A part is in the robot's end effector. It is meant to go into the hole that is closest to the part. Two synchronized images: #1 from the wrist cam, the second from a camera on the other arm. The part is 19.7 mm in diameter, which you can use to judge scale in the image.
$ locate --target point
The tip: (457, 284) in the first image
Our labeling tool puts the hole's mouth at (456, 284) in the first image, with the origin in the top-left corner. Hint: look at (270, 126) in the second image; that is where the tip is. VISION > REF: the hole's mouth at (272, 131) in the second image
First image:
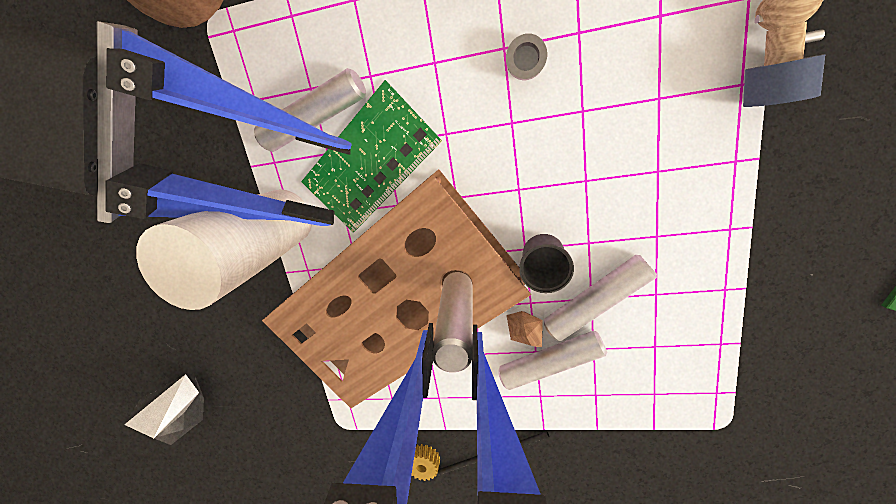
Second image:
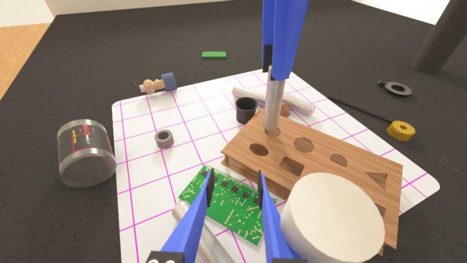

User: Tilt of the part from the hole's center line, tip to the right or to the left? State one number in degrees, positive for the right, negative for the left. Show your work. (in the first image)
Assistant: Tip at (457, 284)
50 mm back along its center line: (454, 323)
If it were straight, that would be at (445, 322)
The difference has a component of 9.1 px to the right
At about 1.81 px/mm, that's 9.1 / 1.81 = 5.0 mm
Its tail end leans asin(5.0 / 50) = 6° that way, so its tip points to the left
=> -6
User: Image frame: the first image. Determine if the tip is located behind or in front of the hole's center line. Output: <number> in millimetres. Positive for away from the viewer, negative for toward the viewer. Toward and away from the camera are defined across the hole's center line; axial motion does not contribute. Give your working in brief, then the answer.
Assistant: The first image: tip at (457, 284), hole at (456, 284)
The second image: tip at (270, 126), hole at (272, 131)
Let g be the gap along the axis, d the offset away from the first image's camera, and s the offset to the right in the first image
s ≈ 1.0 mm
In the first image it looks -0.5 mm out along the axis: 0.45 g + 0.89 d = -0.5
In the second image it looks 5.5 mm out along the axis: 0.73 g + 0.19 d + 0.66 s = 5.5
Solving: g = 7.8 mm, d = -4.5 mm
=> -4.5
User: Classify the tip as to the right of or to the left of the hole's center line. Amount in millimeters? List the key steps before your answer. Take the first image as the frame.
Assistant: Tip at (457, 284), hole at (456, 284)
Gap along the axis ≈ 7.8 mm
Pushed straight in, it lands at (459, 279)
Its miss has a component of 1.5 px to the right
Scale that way ≈ 1.44 px/mm
Offset = 1.5 / 1.44 = 1.0 mm
=> 1.0 mm right
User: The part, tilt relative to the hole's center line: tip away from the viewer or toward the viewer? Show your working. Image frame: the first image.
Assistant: If it were straight, the part would be seen about 27° from end-on
It's seen about 26° from end-on
Its tail end leans 27 - 26 = 1° toward the viewer, so its tip points away from the viewer
=> away
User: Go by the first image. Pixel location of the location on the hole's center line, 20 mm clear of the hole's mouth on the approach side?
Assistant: (451, 297)
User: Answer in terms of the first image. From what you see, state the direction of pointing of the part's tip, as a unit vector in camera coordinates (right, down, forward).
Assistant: [0.06, -0.35, 0.93]
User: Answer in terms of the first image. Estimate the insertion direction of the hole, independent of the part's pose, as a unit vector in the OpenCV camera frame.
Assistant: [0.16, -0.35, 0.92]
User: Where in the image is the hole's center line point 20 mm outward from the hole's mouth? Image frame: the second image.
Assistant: (275, 120)
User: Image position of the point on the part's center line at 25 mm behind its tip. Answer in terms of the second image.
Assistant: (272, 110)
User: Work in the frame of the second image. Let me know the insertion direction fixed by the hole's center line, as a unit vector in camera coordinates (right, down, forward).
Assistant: [-0.02, 0.71, 0.71]
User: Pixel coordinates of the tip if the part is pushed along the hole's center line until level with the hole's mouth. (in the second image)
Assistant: (269, 130)
